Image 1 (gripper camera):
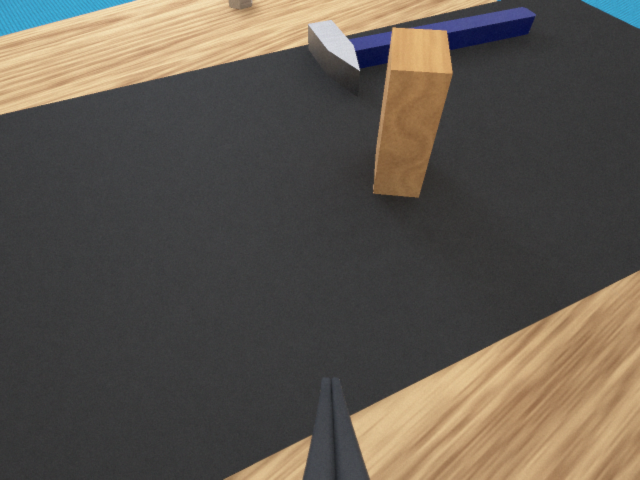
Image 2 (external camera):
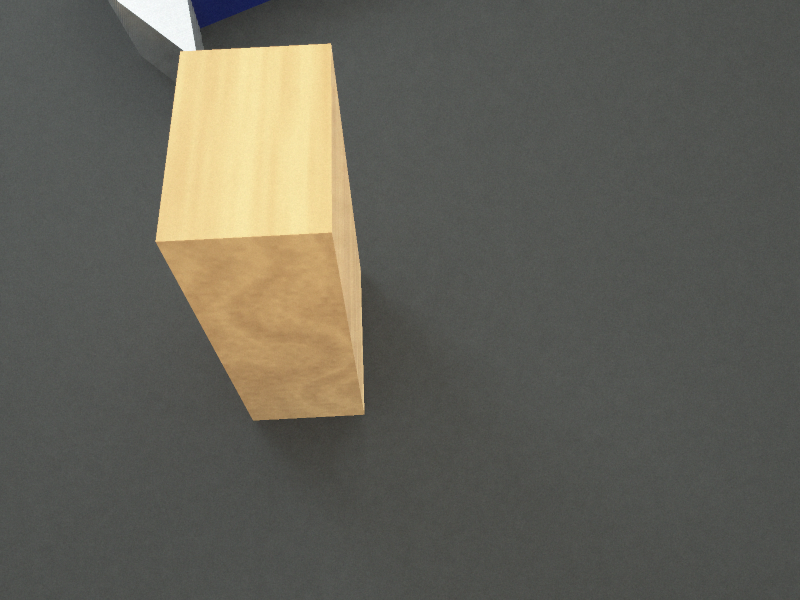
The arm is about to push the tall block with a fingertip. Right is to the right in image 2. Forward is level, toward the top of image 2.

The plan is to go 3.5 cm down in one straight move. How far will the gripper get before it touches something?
All the way
